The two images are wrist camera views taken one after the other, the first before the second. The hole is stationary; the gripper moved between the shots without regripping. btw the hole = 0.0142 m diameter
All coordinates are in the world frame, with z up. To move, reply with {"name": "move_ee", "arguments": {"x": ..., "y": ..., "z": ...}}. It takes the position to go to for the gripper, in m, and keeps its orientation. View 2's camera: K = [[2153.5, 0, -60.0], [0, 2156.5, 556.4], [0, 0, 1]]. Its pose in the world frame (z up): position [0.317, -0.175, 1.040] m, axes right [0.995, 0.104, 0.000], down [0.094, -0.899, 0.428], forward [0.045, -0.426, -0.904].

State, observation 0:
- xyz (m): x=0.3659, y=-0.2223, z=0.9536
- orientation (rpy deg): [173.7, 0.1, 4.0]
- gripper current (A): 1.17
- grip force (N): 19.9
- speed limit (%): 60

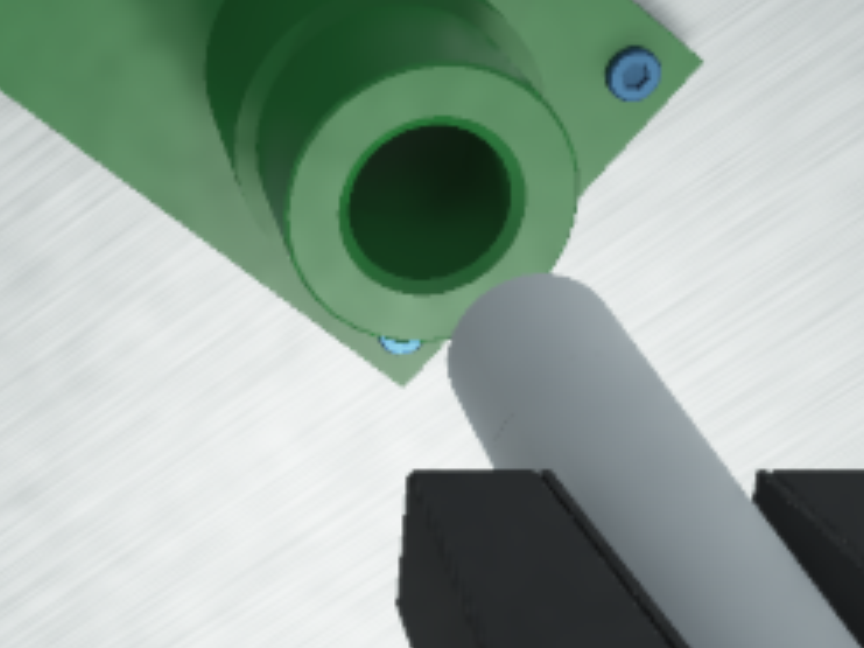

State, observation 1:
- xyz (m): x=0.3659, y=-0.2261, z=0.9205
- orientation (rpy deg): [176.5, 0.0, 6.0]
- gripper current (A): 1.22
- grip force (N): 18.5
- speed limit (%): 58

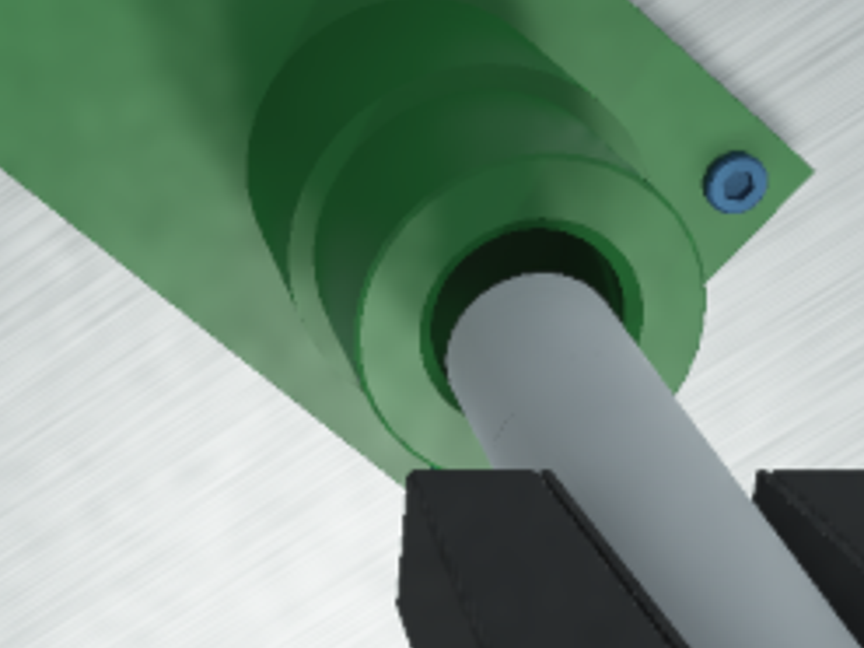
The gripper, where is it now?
x=0.3659, y=-0.2261, z=0.9205
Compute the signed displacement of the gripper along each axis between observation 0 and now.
x=0.0000, y=-0.0038, z=-0.0331
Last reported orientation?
[176.5, 0.0, 6.0]
